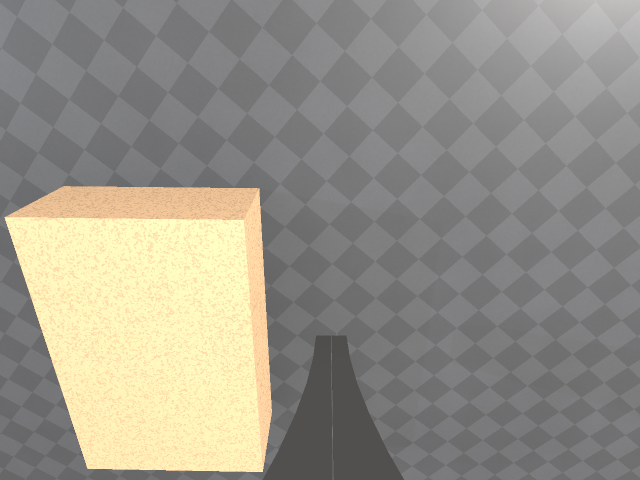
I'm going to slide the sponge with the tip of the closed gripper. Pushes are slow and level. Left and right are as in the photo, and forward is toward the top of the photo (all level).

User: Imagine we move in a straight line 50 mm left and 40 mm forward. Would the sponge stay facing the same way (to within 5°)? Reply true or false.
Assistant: false
